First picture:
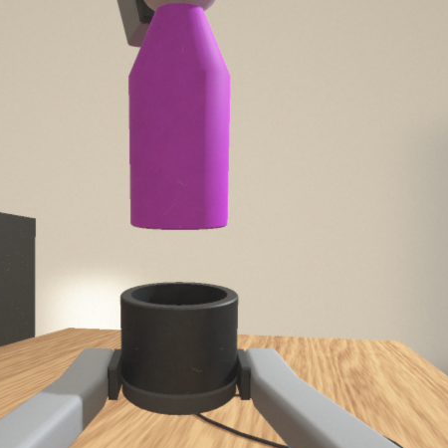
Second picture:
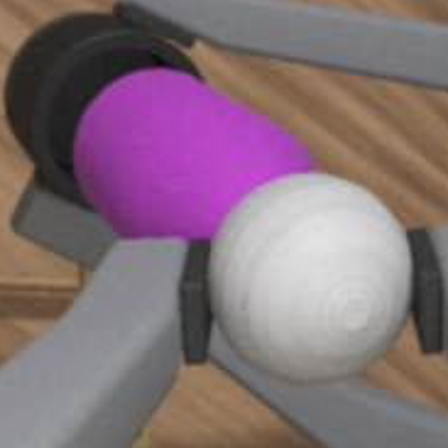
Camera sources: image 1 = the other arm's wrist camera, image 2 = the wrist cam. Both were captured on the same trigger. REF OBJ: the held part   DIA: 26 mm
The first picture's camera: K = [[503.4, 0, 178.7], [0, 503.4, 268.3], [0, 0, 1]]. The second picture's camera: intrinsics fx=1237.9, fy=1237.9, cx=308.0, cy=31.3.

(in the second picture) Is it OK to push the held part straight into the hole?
Yes. It's lined up and straight, so slide it straight in.
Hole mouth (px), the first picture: (179, 293)
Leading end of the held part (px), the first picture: (179, 225)
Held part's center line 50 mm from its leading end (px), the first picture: (179, 25)
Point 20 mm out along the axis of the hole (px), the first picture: (179, 220)
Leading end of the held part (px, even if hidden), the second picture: (153, 148)
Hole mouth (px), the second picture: (123, 123)
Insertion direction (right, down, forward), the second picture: [-0.39, -0.14, 0.91]
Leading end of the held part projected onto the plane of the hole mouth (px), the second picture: (124, 124)
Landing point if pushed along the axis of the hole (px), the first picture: (179, 293)
